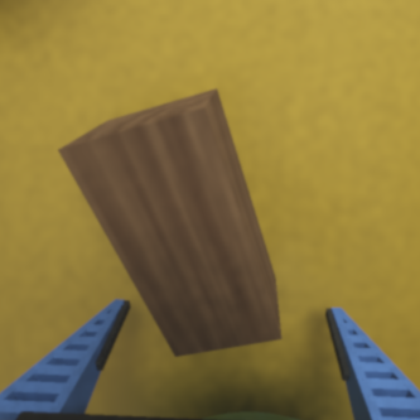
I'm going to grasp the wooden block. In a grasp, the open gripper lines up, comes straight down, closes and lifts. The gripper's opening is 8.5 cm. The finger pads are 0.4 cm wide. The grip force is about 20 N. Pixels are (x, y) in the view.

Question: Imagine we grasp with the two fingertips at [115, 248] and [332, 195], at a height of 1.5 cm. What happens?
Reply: It's held firmly, and lifts cleanly.
